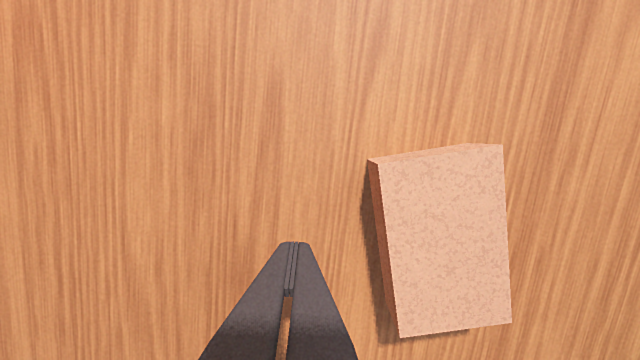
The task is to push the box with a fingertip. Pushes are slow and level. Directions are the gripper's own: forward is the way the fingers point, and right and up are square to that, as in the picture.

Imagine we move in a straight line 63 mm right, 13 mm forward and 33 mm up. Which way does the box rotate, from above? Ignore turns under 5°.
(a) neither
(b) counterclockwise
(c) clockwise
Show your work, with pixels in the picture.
The push goes from (294, 245) to (462, 157).
In the picture, it goes mostly right.
The center of mass is at (435, 235).
The push's line passes above the center of mass.
Pushing right, above the center of mass, turns it clockwise.
Answer: c
